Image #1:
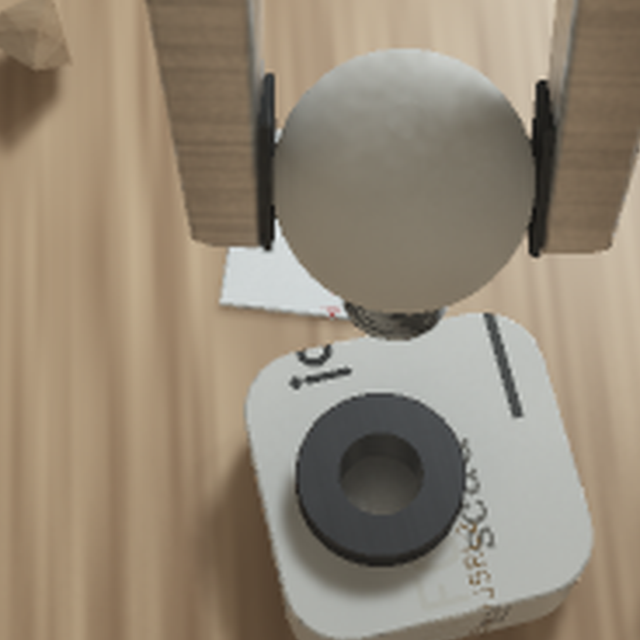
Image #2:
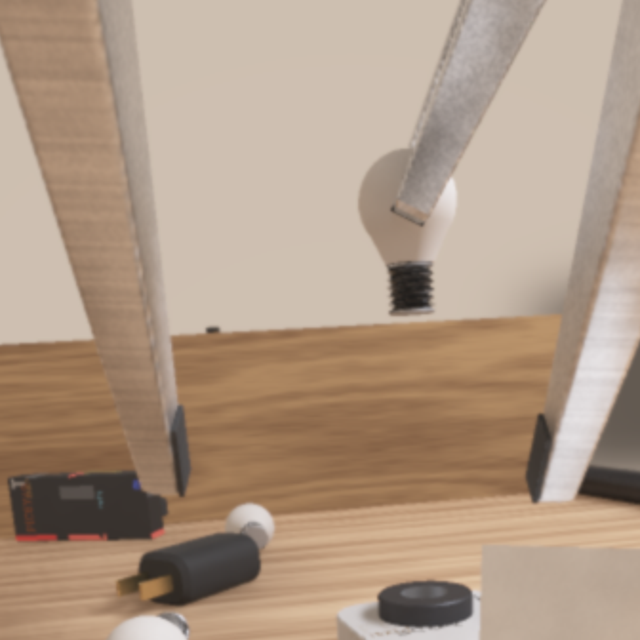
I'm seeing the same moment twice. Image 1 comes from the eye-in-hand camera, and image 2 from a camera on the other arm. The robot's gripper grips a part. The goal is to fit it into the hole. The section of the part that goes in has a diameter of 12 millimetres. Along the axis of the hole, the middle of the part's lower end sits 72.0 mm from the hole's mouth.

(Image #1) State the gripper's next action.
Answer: It's lined up and straight, so push it straight in.
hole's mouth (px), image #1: (381, 473)
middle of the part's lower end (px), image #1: (395, 291)
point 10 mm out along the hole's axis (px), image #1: (382, 454)
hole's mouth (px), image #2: (424, 592)
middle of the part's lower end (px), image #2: (412, 314)
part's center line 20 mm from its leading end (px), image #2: (408, 229)
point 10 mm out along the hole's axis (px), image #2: (423, 555)
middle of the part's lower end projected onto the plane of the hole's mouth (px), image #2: (424, 592)
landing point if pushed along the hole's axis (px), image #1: (381, 474)
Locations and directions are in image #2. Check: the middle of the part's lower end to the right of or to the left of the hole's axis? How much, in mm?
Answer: 0.2 mm left
